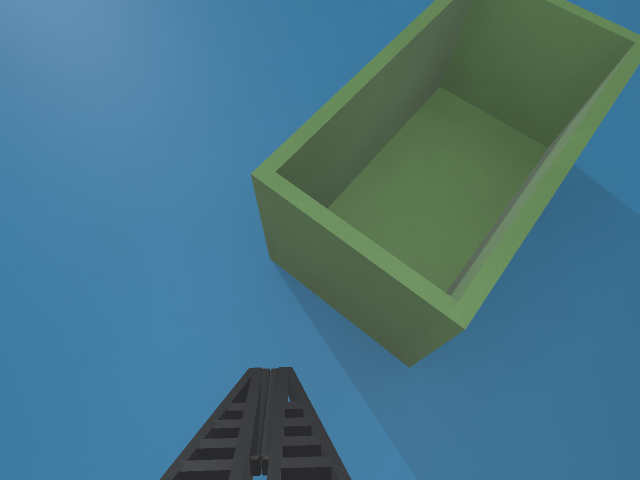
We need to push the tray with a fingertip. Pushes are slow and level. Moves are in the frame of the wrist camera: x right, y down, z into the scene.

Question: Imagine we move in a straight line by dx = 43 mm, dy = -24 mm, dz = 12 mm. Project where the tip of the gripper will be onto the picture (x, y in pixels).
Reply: (421, 281)

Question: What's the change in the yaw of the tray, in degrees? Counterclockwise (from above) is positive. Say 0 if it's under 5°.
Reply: 13

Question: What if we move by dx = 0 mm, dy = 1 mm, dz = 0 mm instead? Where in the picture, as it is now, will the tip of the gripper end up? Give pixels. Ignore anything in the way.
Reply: (271, 378)

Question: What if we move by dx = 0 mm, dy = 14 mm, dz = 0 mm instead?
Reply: (271, 429)

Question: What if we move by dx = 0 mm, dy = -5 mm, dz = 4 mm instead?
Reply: (272, 353)
